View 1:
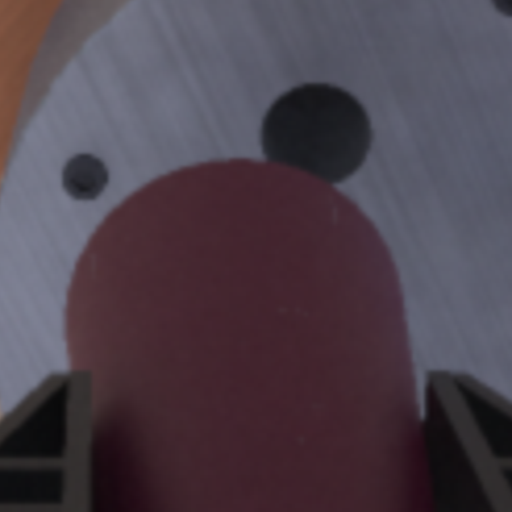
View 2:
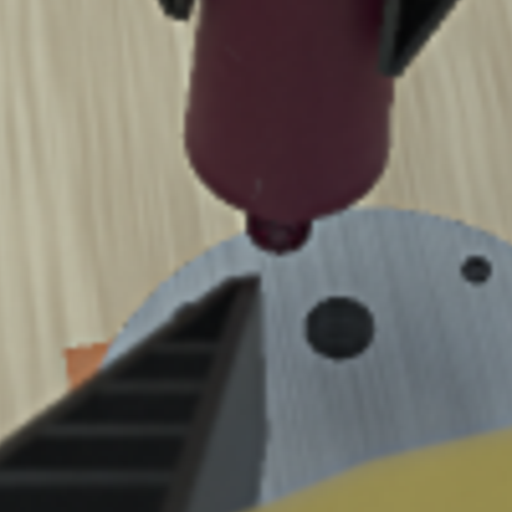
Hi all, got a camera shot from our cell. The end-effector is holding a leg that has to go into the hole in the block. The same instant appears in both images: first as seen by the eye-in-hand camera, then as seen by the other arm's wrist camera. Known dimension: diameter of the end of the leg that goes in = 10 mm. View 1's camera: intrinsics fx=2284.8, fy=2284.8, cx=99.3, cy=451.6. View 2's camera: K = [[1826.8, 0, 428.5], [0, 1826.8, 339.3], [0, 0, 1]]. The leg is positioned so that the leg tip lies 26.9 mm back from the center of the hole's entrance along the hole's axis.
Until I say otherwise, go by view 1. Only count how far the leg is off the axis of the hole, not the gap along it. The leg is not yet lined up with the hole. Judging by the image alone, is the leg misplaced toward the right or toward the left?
Toward the left
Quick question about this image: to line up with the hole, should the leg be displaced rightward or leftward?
It should be displaced rightward.
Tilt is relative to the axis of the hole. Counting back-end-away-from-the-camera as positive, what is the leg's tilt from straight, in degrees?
-4 degrees
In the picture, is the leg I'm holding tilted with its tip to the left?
Yes
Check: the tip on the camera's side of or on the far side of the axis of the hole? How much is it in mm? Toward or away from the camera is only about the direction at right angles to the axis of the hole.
1.1 mm to the camera's side
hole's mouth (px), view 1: (315,136)
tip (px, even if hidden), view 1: (220,232)
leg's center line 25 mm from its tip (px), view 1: (235,330)
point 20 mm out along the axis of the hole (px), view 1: (321,211)
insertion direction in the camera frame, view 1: [0.06, -0.48, 0.88]
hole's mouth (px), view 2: (339,328)
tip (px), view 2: (278,227)
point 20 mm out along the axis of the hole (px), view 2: (339,268)
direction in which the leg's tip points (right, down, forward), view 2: [-0.12, 0.49, 0.86]
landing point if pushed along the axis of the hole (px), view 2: (283,311)
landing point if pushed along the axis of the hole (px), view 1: (223,128)
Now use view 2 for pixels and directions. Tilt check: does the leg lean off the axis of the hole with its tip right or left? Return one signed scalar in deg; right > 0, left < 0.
-4
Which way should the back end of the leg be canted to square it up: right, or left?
It should be canted left.
